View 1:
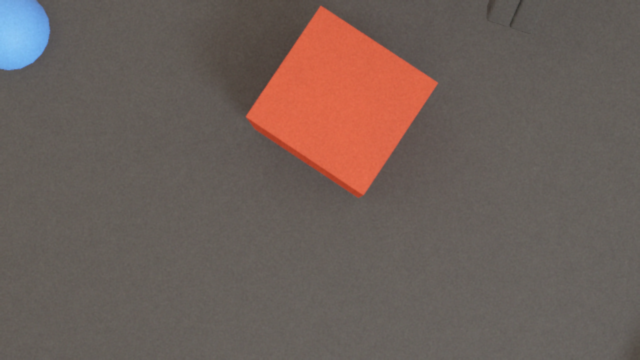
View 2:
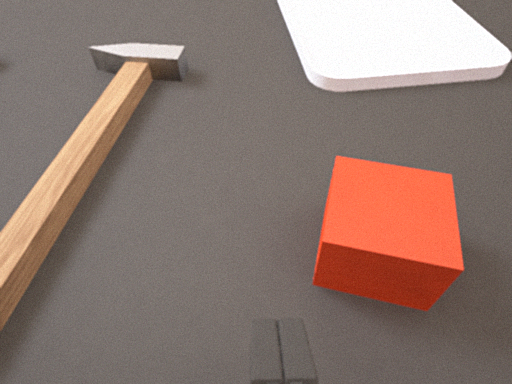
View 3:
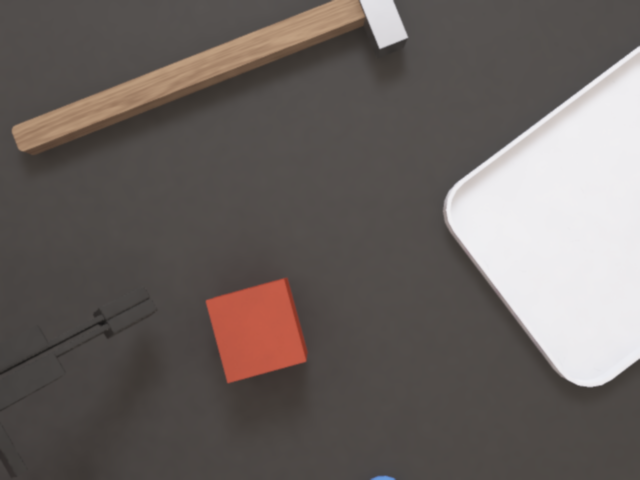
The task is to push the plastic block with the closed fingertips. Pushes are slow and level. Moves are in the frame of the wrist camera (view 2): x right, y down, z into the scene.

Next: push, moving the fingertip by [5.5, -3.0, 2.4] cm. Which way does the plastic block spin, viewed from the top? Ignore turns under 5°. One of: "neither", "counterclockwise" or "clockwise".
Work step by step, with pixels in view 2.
The push goes from [277, 337] to [401, 244].
In view 2, it goes mostly right.
The center of mass is at [380, 231]. Projected to the push's height, it's at [386, 217].
The push's line passes below the center of mass.
Pushing right, below the center of mass, turns it counterclockwise.
Answer: counterclockwise

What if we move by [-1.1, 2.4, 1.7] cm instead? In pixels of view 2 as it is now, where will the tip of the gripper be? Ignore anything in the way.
[248, 379]

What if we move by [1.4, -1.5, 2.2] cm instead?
[306, 280]
